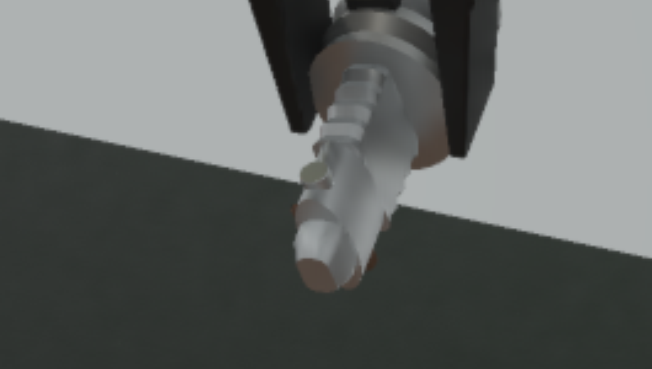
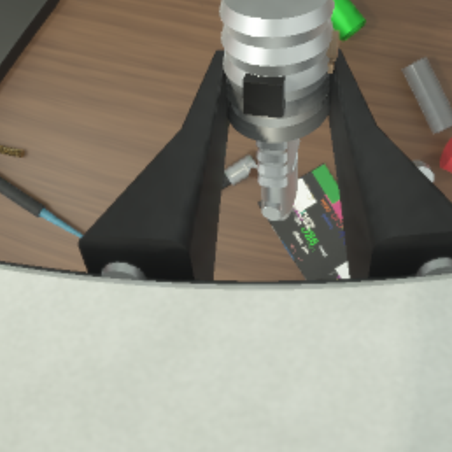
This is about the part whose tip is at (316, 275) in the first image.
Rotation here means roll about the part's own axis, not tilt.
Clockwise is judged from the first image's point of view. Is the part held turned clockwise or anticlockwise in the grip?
Anticlockwise

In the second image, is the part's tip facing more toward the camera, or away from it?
Away

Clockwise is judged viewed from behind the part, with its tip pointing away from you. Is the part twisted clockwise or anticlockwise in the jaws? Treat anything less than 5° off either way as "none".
Clockwise
